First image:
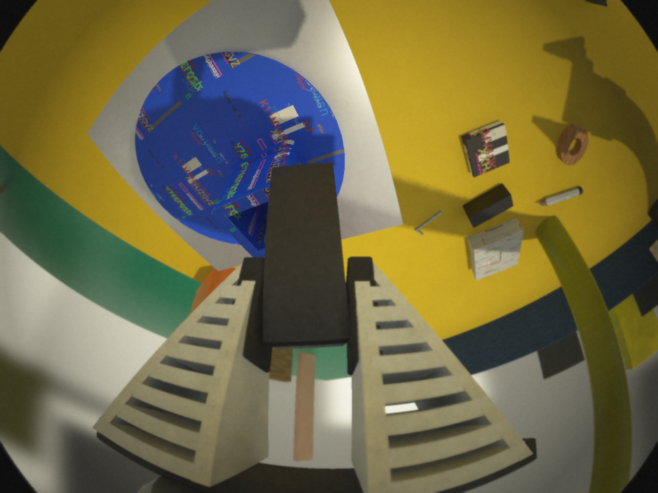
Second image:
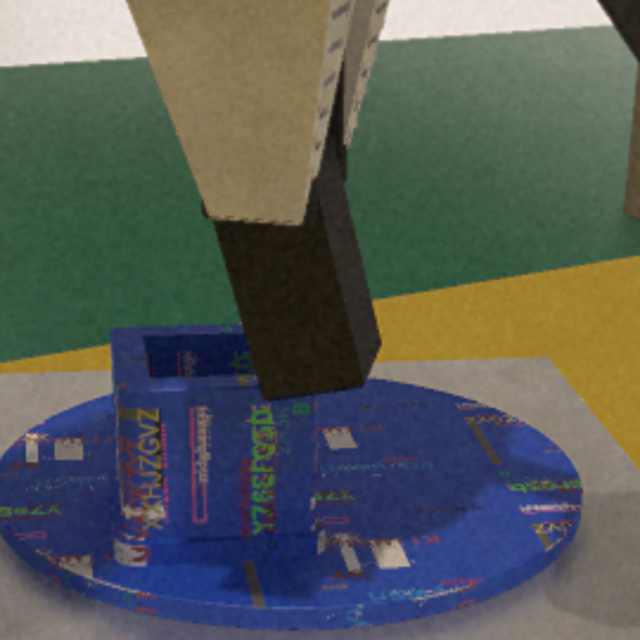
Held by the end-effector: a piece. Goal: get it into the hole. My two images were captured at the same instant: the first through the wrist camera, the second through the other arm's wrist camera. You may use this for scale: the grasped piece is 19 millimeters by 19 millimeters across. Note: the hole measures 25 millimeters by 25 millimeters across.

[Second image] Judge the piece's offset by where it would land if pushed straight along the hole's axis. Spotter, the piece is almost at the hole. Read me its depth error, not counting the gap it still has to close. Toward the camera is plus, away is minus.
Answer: +26.8 mm
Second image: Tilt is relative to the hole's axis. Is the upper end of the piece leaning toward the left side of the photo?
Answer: Yes
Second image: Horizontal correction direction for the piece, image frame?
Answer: left
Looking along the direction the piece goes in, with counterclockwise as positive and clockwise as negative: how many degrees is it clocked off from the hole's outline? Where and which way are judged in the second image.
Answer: -20°
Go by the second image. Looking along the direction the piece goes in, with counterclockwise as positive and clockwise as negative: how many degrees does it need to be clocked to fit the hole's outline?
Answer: 20°
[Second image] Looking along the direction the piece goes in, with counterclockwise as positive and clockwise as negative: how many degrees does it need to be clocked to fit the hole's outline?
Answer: 20°
